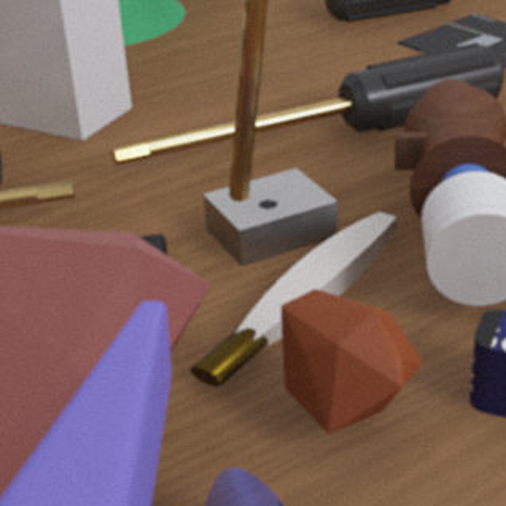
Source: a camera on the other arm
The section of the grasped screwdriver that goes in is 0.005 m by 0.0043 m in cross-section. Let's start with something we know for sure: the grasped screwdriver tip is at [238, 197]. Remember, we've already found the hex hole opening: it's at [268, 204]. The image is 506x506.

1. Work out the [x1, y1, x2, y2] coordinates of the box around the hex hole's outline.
[258, 199, 277, 209]

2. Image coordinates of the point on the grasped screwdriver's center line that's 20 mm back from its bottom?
[245, 122]

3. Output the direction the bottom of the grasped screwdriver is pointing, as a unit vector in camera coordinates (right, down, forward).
[-0.10, 0.85, 0.52]

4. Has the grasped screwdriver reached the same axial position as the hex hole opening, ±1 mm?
no

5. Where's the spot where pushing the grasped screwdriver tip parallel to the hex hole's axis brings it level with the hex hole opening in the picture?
[241, 244]

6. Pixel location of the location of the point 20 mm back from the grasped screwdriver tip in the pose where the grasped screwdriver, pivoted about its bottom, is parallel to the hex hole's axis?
[233, 122]

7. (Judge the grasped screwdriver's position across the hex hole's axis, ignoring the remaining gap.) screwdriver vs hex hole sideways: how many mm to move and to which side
7.3 mm, right

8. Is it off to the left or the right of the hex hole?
left

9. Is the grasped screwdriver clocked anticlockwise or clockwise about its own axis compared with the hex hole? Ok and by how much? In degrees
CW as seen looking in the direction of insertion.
Can't tell exactly from this view: somewhere between 7° clockwise and 29° anticlockwise. A closer look or another angle would help.

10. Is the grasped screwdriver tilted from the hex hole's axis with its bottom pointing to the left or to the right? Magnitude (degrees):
8° left

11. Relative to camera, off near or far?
Near

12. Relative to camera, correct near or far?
Far
